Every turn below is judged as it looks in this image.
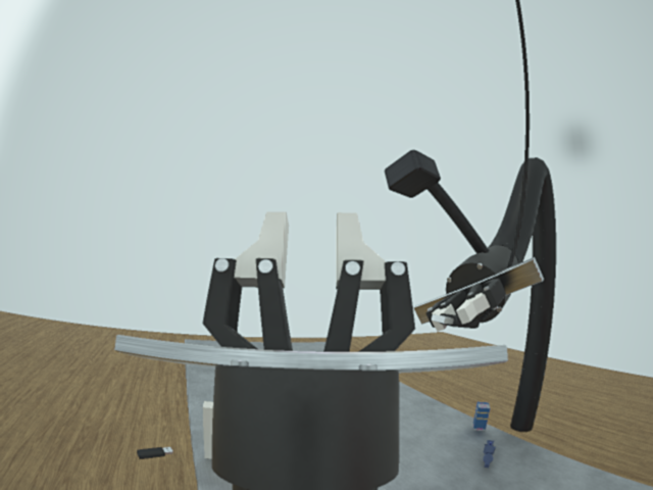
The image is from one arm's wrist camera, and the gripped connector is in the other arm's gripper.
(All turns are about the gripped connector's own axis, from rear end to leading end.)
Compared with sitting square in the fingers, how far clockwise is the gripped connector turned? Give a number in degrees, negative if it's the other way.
+26
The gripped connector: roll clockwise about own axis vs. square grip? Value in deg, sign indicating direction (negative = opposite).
+26
